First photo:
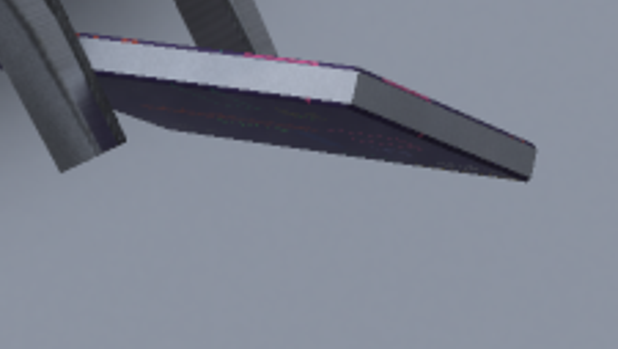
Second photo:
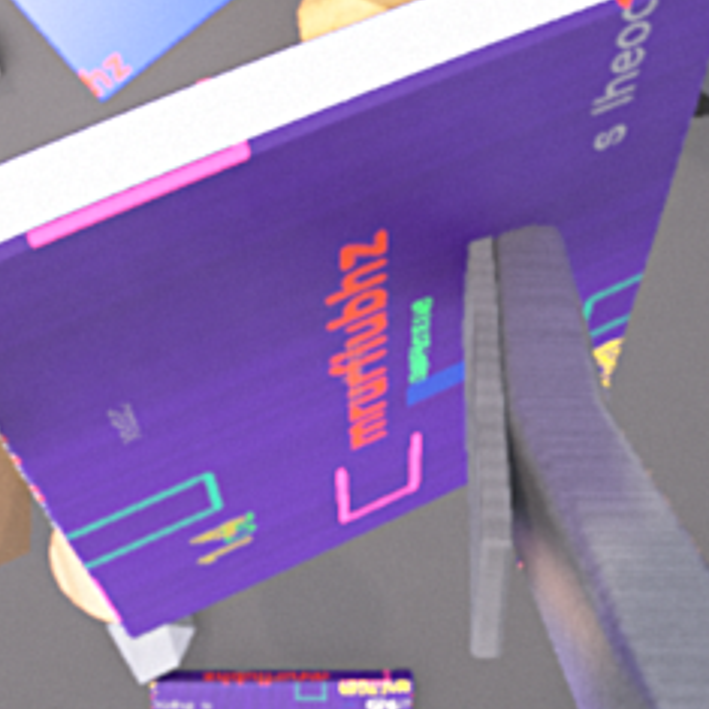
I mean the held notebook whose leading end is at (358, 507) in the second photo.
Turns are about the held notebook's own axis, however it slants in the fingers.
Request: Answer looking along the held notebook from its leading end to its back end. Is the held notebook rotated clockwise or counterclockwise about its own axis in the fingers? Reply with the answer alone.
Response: Clockwise

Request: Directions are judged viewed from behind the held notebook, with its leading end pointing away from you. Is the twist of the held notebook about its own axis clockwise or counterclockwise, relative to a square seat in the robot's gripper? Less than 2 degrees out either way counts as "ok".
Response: Counterclockwise
